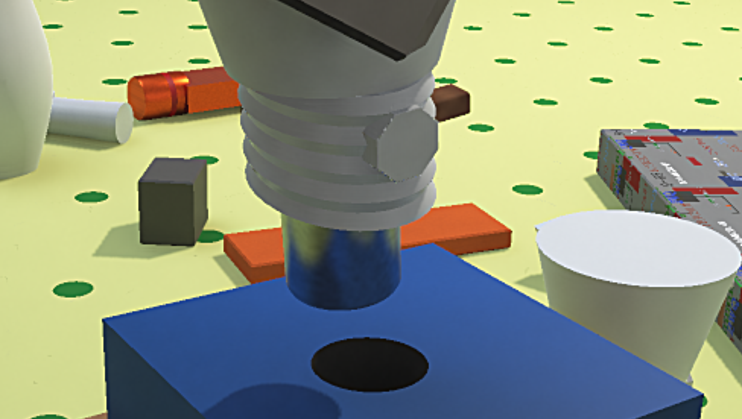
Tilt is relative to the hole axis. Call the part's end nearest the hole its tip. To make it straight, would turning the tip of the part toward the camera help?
Yes
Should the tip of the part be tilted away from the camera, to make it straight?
No
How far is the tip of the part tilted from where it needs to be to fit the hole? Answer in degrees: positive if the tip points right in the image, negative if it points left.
+3.7°
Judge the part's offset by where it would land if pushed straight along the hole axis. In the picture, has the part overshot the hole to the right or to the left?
It has overshot to the left.
